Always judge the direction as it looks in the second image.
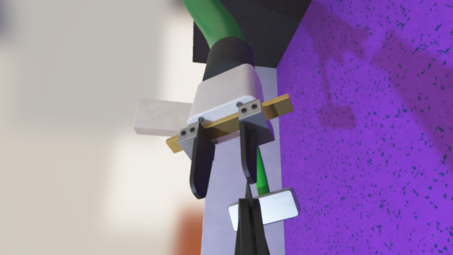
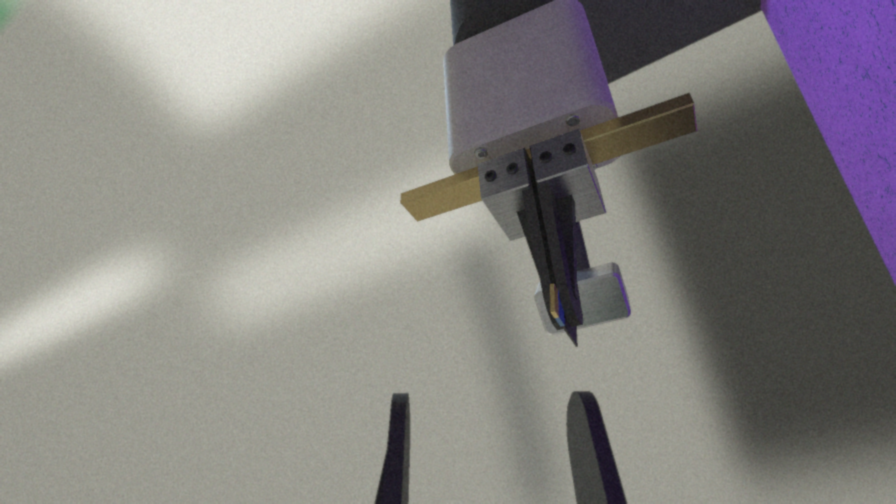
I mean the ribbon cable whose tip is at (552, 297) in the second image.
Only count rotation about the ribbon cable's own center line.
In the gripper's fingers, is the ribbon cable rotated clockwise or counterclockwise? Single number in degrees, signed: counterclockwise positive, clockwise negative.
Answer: -7
